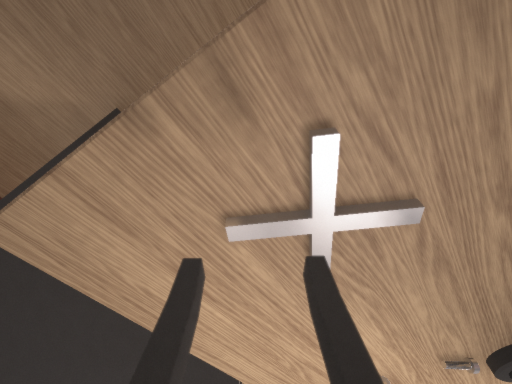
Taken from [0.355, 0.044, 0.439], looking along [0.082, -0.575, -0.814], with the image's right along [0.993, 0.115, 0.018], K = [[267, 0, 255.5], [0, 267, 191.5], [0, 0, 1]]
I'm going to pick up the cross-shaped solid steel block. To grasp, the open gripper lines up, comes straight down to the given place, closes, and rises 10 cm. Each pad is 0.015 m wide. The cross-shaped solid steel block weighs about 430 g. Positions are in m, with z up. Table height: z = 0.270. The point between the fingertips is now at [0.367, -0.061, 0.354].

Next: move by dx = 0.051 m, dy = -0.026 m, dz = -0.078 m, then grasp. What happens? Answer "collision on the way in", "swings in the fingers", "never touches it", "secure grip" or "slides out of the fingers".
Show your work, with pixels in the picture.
Open fingertips: [281, 213] and [342, 212]
Their height above the table: 0.006 m
Way in: a finger hits the cross-shaped solid steel block at [342, 223].
Answer: collision on the way in
